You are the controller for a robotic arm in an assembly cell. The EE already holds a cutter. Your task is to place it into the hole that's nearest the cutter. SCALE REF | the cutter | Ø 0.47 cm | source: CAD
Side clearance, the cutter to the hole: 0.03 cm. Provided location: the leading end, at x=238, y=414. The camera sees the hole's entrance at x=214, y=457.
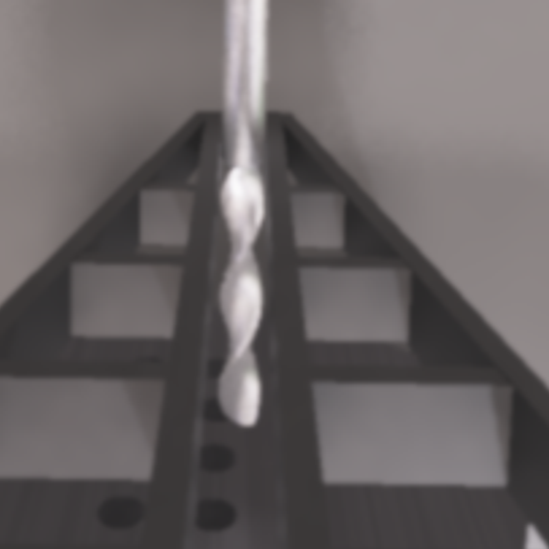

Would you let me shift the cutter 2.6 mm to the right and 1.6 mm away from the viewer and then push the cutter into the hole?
Not yet. That move goes the wrong way. Shift the cutter 2.6 mm to the left and 1.6 mm away from the viewer. Then push it straight in.
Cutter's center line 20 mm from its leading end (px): x=241, y=253
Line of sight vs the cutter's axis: 57 degrees
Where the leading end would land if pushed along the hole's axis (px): x=235, y=467
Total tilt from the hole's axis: 2 degrees
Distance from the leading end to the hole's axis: 3.0 mm
